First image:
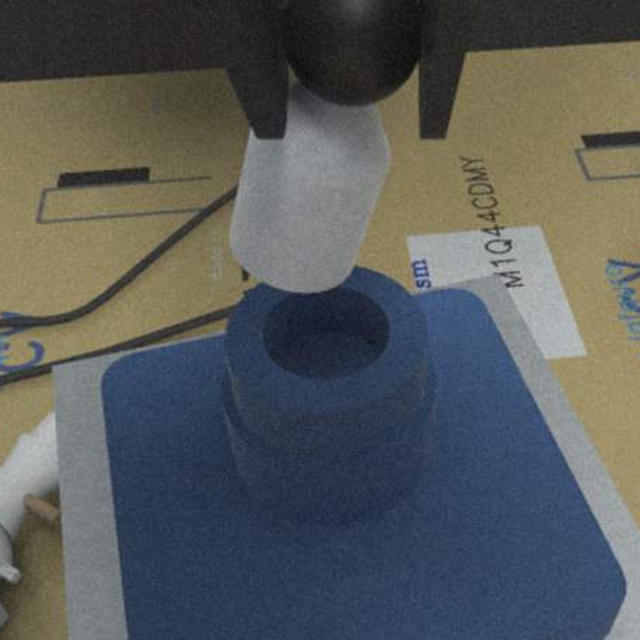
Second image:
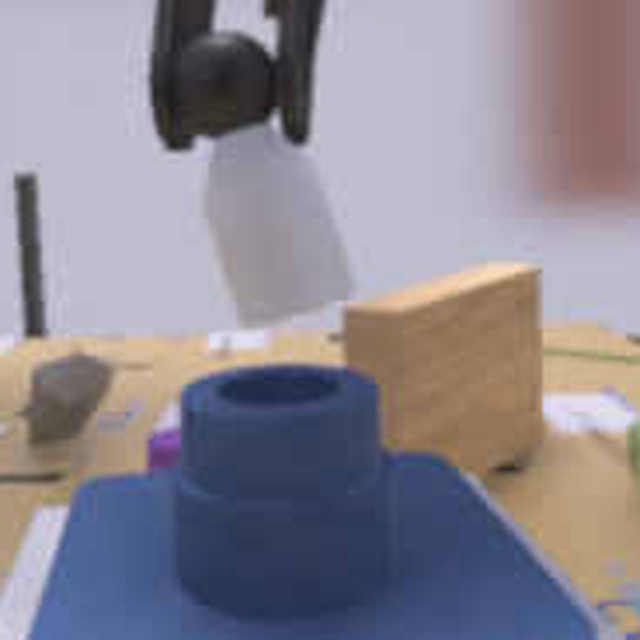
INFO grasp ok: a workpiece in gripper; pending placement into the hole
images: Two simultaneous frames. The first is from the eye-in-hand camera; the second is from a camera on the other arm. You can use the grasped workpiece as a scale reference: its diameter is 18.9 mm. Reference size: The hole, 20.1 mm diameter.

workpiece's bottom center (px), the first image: (292, 248)
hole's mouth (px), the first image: (326, 330)
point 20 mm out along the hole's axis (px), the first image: (319, 233)
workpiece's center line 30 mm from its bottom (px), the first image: (341, 74)
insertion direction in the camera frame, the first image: [0.00, 0.66, 0.75]
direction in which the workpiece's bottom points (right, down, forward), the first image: [-0.28, 0.64, 0.72]
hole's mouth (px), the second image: (278, 387)
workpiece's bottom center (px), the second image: (299, 308)
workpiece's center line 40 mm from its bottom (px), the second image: (217, 60)
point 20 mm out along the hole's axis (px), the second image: (273, 263)
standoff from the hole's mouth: 13.6 mm
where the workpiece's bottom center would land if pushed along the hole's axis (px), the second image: (303, 394)
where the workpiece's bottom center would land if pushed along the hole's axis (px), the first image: (298, 312)
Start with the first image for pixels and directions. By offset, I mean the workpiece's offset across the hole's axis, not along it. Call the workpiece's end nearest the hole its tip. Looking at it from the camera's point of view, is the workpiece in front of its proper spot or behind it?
behind
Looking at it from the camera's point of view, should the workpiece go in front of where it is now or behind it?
front
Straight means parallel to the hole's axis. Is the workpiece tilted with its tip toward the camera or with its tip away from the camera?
It's tilted 2° with its tip away from the camera.
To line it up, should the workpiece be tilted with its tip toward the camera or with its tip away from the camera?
Tilt it 2° with its tip toward the camera.
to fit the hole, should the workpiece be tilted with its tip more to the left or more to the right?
right
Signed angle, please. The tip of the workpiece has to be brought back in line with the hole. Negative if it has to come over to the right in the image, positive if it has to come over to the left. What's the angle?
-16°
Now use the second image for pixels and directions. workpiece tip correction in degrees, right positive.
-16
